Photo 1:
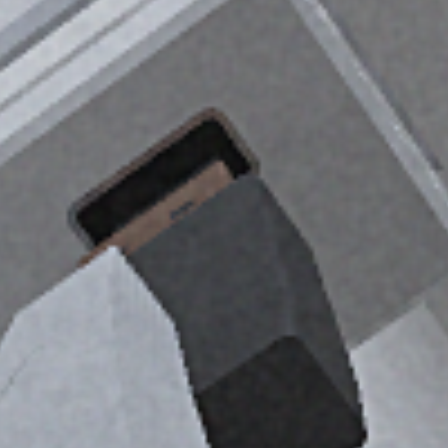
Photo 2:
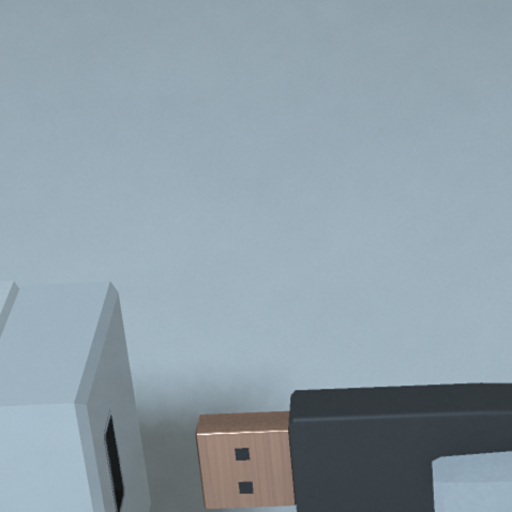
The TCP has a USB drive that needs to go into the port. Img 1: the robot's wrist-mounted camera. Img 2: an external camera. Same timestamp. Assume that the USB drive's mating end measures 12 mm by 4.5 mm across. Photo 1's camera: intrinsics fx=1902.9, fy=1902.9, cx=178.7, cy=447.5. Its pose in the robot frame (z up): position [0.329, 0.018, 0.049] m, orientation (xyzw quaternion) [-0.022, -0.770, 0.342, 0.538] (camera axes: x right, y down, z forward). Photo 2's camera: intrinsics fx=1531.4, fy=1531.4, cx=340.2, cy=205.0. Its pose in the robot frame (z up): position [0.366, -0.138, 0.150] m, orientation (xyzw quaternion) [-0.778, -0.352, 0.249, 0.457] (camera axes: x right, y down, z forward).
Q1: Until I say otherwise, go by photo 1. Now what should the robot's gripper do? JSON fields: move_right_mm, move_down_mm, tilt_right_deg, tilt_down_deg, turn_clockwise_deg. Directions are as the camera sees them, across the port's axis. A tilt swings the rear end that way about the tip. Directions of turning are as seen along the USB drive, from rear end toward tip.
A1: {"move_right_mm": 0.1, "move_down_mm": -0.2, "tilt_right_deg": 0, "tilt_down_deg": 0, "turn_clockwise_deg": 0}
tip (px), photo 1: (166, 236)
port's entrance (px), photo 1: (163, 192)
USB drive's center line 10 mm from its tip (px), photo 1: (170, 279)
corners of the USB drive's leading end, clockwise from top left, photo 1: (75, 260), (219, 159), (258, 212), (114, 311)
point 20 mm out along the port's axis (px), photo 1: (172, 270)
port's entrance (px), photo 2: (114, 464)
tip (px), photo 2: (201, 461)
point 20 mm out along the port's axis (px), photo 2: (268, 458)
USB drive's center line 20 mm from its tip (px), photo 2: (356, 455)
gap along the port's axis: 11.2 mm
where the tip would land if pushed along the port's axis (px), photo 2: (114, 465)
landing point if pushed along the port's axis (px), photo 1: (161, 195)
